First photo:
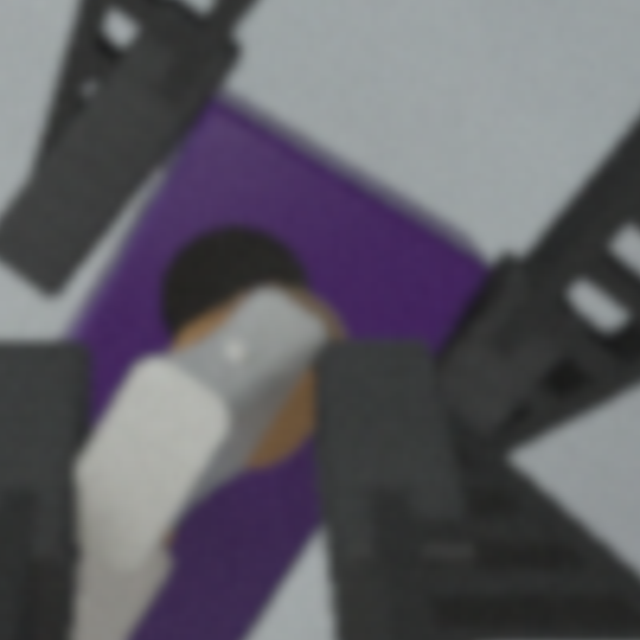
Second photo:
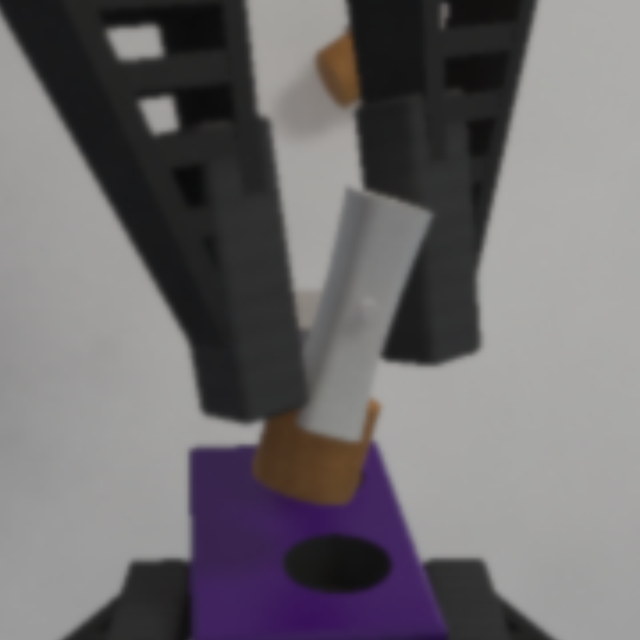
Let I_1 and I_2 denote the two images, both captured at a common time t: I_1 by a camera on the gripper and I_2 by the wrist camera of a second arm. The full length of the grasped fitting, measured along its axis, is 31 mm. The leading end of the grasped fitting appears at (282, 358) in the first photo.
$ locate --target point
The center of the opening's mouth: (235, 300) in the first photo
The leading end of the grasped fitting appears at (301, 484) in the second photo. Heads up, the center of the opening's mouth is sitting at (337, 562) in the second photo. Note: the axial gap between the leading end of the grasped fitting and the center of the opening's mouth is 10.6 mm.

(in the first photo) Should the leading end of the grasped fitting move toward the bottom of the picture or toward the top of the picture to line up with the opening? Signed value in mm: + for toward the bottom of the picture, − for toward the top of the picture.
-2.4
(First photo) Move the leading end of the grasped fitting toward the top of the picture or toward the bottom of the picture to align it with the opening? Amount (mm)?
up, 2.4 mm
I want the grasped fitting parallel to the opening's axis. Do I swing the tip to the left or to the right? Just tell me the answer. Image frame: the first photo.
left
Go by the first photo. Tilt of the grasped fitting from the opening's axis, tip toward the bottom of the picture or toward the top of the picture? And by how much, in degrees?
down, 1°
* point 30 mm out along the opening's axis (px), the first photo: (242, 393)
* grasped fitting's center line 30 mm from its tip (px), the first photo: (147, 460)
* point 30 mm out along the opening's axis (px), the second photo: (344, 317)
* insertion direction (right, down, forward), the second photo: [0.00, 0.83, 0.56]
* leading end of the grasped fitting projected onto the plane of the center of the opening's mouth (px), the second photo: (300, 563)
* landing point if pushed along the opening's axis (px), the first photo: (277, 327)
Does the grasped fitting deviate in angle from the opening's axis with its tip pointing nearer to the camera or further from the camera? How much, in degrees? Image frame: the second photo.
nearer, 12°
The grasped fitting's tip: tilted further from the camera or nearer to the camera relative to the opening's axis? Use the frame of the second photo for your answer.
nearer
